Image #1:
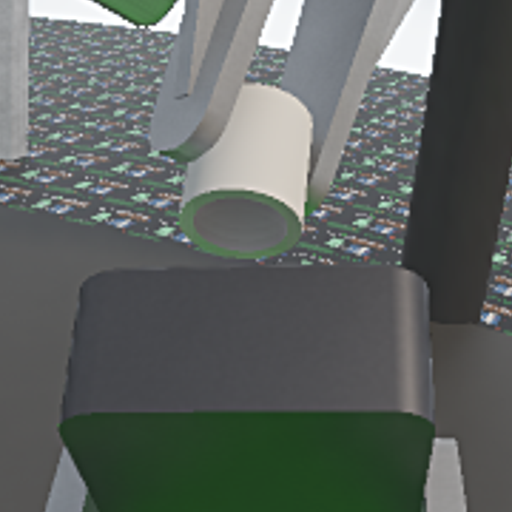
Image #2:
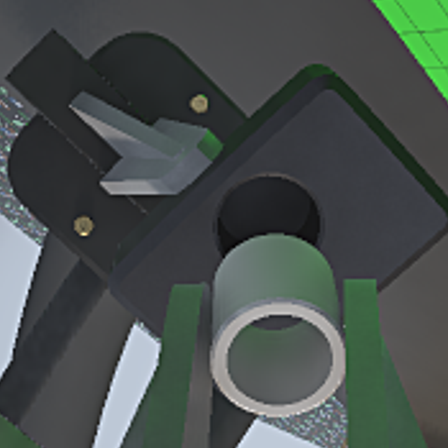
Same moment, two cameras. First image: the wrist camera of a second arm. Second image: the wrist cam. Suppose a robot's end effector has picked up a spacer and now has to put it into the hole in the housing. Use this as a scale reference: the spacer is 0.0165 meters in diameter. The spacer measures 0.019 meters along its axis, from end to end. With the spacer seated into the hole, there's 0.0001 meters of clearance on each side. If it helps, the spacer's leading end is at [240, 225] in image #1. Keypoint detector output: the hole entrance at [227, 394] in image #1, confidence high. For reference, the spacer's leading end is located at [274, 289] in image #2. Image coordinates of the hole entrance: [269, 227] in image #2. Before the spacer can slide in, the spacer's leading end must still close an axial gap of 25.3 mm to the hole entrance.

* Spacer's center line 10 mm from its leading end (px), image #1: [248, 166]
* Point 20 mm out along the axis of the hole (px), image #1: [235, 264]
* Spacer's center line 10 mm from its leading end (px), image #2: [276, 325]
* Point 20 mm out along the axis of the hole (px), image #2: [277, 267]
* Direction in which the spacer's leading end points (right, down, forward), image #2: [-0.10, -0.53, 0.84]
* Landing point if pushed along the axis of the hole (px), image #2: [263, 235]
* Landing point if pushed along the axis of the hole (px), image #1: [229, 387]

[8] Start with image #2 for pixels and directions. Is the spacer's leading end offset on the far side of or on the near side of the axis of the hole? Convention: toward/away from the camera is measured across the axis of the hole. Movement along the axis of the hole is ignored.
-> Far side

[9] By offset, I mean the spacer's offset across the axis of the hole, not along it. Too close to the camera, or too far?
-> Too far.

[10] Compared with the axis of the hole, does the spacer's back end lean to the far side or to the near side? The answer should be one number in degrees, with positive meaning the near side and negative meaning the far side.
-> -6

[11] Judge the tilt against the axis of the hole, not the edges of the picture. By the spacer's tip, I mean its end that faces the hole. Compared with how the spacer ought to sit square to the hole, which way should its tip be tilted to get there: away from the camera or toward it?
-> Away from the camera
